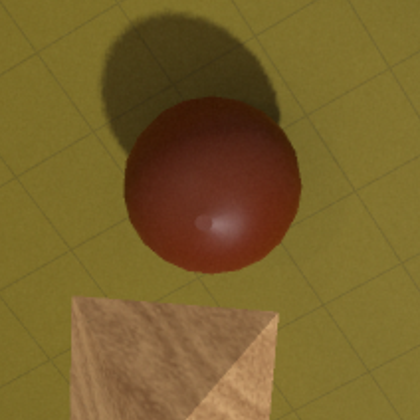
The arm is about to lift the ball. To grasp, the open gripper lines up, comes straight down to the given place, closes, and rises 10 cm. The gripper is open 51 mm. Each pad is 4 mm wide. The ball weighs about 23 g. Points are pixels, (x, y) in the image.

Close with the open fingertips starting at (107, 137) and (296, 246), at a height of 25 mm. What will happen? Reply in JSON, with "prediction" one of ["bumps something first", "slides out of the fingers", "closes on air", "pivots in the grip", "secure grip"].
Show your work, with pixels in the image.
Way in: clear.
The fingers overlap it by 16 mm from their tips.
Width at the pads: 39 mm
Once gripped, the pads press on it about 10° from head-on.
Weight: about 23 g
Center of mass: (213, 184), 1 mm horizontally from the middle of where it's gripped
The pads can hold that.
Answer: {"prediction": "secure grip"}
